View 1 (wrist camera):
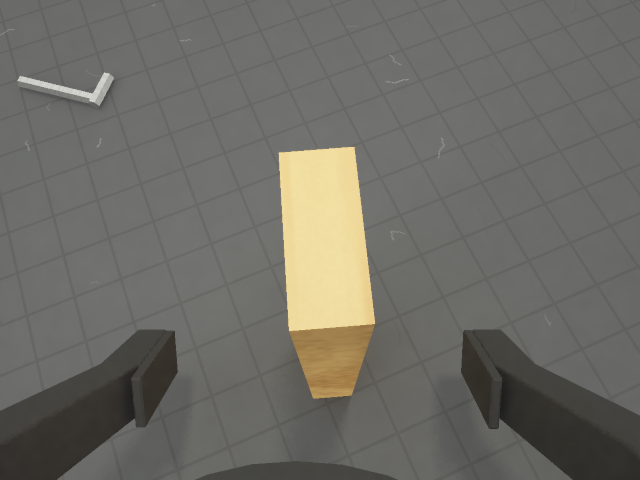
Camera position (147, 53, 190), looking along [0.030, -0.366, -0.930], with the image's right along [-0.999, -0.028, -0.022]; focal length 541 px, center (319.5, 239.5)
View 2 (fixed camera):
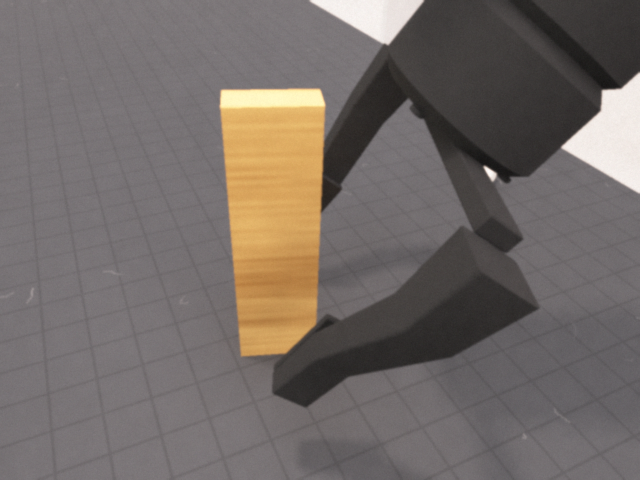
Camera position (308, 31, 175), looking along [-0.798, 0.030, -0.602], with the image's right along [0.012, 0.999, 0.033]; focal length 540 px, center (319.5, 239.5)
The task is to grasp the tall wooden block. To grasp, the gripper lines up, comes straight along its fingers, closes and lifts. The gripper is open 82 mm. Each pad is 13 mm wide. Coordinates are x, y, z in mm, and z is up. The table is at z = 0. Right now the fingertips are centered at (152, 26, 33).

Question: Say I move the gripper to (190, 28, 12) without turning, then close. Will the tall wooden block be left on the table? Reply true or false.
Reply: true

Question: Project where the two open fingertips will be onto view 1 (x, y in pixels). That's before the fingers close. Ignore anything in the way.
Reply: (79, 367) and (330, 367)
